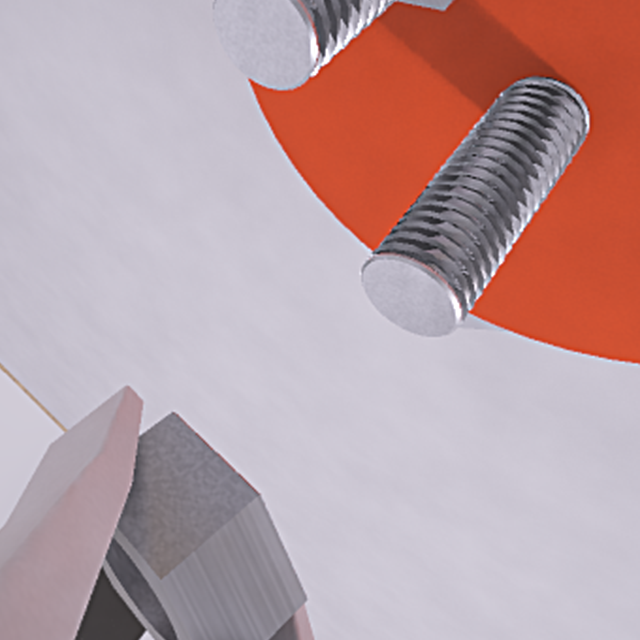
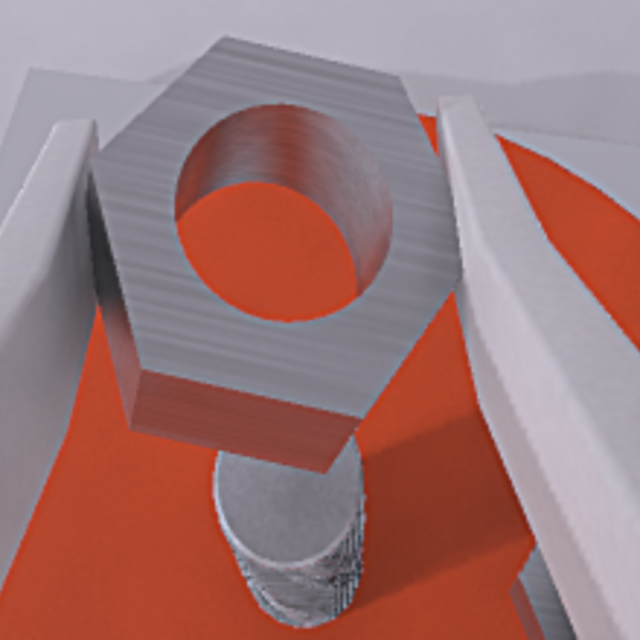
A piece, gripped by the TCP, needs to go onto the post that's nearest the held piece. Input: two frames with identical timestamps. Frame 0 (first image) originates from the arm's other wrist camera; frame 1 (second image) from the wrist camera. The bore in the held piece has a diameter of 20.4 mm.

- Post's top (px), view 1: (407, 298)
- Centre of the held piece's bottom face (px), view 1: (221, 509)
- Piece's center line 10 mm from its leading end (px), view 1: (171, 551)
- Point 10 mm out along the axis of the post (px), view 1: (378, 337)
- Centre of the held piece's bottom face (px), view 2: (259, 278)
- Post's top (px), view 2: (287, 476)
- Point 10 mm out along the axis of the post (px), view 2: (284, 458)
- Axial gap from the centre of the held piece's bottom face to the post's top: 47.4 mm
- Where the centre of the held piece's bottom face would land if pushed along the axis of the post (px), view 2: (282, 402)
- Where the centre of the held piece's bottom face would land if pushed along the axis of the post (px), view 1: (376, 306)

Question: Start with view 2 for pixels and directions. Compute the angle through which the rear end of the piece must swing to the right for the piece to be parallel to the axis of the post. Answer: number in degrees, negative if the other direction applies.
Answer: -12

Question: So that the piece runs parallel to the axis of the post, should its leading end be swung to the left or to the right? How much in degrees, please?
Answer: 12 degrees right

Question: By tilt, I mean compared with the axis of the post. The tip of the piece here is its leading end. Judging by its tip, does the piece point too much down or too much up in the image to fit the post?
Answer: down

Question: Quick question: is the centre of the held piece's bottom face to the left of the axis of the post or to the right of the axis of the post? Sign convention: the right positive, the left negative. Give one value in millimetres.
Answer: -1.0

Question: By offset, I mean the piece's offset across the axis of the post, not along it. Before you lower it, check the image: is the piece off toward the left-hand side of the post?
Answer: Yes

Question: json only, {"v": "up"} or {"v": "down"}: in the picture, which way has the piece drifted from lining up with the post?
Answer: {"v": "up"}

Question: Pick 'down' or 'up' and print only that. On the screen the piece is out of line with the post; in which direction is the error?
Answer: up
